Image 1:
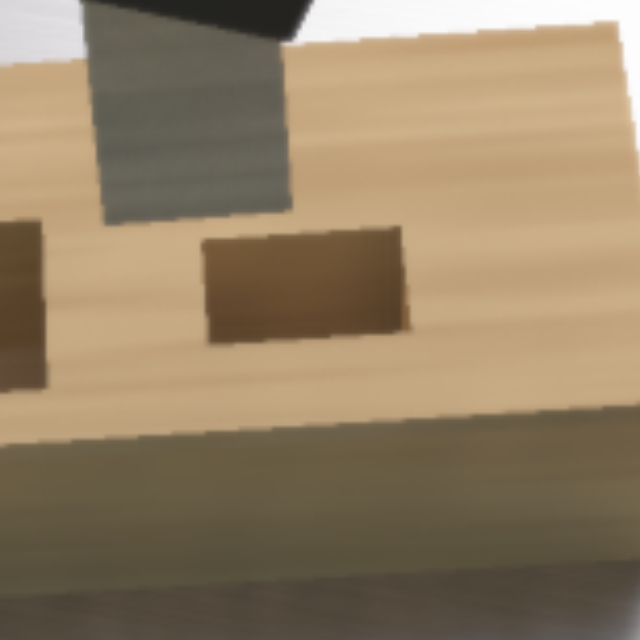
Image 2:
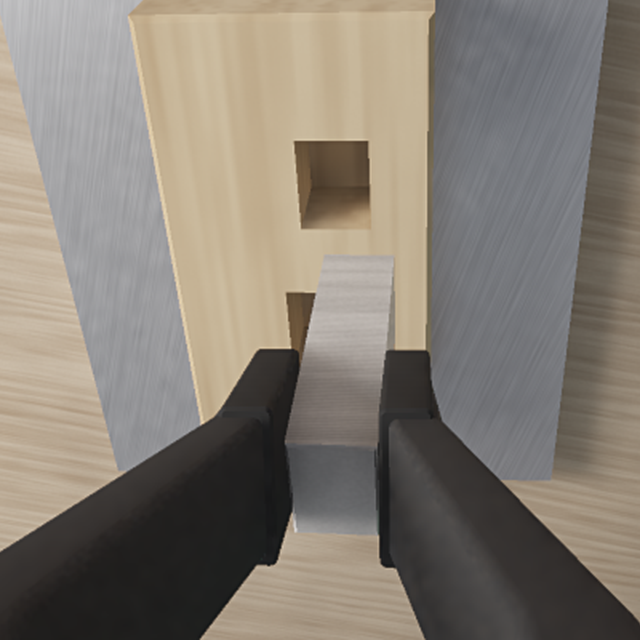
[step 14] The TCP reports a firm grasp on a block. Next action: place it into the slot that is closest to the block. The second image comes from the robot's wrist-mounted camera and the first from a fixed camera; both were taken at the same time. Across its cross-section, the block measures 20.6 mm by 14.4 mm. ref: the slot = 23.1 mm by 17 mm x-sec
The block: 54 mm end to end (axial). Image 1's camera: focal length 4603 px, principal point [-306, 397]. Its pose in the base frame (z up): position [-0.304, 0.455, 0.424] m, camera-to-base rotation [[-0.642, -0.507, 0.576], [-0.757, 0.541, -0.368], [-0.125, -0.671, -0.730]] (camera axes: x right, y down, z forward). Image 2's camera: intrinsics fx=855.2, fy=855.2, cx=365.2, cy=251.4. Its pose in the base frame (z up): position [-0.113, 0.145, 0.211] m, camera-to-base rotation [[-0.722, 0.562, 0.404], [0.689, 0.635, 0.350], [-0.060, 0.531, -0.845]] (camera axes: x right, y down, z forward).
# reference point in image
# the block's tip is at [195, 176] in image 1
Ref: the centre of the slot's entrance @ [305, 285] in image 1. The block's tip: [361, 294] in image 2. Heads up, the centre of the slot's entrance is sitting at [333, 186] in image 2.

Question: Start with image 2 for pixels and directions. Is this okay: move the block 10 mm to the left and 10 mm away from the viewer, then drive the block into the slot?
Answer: Not yet. That move goes the wrong way. Move the block 10 mm to the left and 10 mm toward the viewer. Then push it straight in.

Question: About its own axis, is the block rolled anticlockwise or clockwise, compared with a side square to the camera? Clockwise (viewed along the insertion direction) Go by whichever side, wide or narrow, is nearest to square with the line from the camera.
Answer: Anticlockwise
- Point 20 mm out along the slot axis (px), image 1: [299, 162]
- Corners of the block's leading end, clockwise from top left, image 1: [104, 141], [281, 127], [288, 212], [108, 225]
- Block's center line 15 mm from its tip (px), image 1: [187, 77]
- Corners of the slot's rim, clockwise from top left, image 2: [293, 141], [368, 140], [371, 229], [300, 229]
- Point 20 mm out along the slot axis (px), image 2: [325, 230]
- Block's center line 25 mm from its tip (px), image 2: [350, 371]
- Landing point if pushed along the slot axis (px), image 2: [368, 230]
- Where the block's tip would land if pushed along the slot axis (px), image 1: [206, 341]

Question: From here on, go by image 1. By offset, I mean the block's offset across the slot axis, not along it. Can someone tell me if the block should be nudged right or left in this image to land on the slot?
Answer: It should be nudged right.
